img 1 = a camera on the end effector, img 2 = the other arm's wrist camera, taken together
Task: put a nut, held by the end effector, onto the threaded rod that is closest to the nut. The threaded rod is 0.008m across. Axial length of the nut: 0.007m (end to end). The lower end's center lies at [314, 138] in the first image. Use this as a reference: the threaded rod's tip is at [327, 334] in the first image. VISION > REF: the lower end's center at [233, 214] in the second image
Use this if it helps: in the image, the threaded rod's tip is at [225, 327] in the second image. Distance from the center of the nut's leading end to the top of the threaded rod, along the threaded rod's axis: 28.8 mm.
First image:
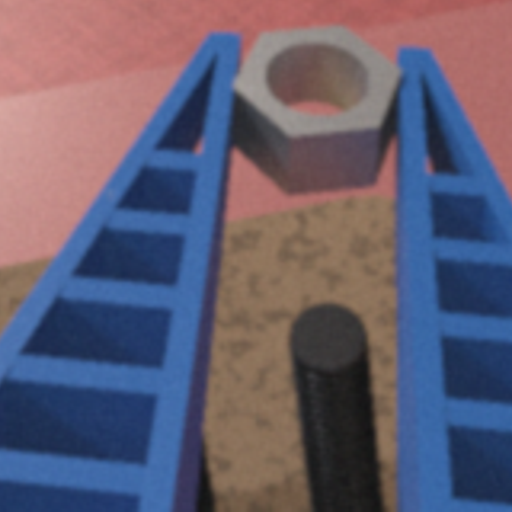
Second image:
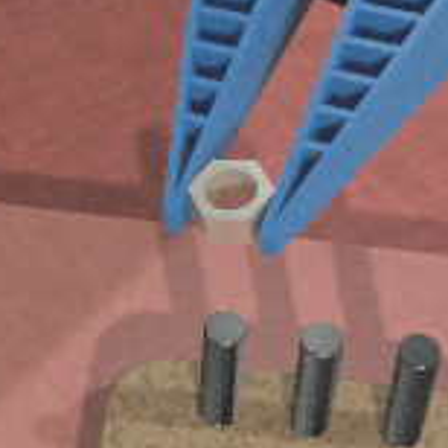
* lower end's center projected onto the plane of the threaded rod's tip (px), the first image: [338, 357]
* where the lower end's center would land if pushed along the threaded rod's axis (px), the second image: [224, 315]
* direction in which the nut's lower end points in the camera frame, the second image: [0.09, 0.63, 0.77]

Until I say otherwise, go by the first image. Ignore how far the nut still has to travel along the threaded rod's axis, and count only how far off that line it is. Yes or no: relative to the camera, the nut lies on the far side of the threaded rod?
No
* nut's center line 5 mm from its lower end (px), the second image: [231, 196]
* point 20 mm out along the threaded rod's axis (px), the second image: [231, 259]

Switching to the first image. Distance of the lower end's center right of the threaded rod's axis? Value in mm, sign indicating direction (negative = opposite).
0.8

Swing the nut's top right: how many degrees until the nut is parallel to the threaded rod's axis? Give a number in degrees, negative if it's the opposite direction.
-7

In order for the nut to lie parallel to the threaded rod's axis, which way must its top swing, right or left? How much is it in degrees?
7° left
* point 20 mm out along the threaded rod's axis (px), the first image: [310, 188]

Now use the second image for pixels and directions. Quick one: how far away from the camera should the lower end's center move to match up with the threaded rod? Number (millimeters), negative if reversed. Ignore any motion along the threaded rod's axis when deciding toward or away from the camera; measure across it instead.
-2.7

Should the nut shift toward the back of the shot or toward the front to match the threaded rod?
Toward the front
